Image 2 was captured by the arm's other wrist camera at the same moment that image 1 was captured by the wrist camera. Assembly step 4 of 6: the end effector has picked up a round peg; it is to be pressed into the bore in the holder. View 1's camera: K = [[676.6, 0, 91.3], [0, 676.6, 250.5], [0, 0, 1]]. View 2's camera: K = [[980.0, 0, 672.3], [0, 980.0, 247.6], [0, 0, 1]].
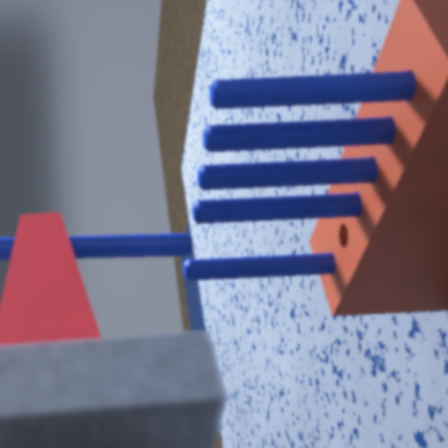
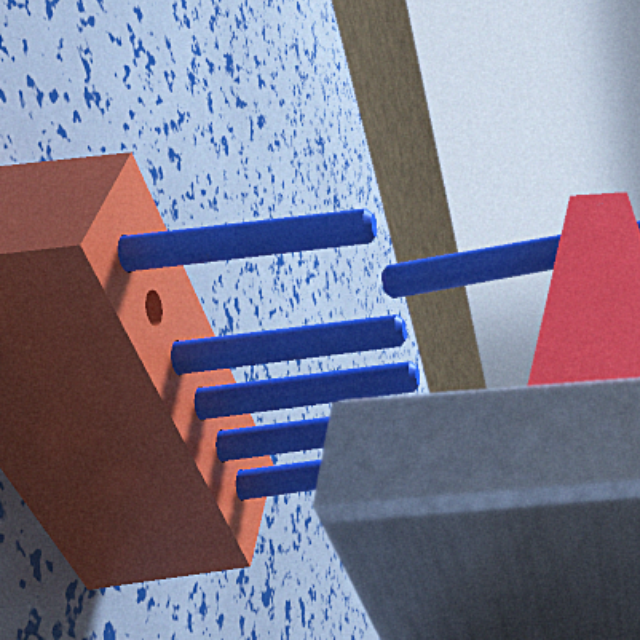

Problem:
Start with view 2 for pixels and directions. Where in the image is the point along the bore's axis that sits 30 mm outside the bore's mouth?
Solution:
(378, 281)

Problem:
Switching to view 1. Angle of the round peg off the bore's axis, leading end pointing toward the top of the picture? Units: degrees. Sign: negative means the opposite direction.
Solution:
-1.3

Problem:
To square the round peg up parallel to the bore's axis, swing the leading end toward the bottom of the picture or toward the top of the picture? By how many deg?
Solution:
Up, 1.3°

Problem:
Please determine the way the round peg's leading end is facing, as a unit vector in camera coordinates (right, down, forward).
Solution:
[1.00, -0.02, -0.05]

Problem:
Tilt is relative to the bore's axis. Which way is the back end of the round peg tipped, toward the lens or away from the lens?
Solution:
Away from the lens

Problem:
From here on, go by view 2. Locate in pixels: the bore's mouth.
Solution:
(154, 308)

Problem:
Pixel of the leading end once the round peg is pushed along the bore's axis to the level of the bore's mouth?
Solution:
(153, 310)

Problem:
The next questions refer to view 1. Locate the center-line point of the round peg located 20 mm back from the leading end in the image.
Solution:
(94, 246)

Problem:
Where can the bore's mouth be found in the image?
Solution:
(343, 235)

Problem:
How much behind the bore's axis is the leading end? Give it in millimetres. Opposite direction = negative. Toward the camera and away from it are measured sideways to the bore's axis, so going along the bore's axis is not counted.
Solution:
0

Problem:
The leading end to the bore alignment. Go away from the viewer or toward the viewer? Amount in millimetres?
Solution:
0 mm

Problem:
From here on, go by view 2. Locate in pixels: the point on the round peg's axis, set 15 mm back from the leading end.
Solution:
(492, 263)

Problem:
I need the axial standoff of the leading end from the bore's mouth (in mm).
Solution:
31 mm

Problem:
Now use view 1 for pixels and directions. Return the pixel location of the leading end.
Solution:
(192, 244)

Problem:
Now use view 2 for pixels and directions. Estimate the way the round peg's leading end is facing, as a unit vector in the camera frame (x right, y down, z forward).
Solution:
[-0.98, 0.18, -0.11]

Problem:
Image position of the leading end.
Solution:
(384, 283)

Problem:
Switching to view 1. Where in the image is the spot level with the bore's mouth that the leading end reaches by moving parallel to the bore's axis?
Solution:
(344, 237)

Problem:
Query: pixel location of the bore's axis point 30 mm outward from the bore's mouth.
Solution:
(196, 242)
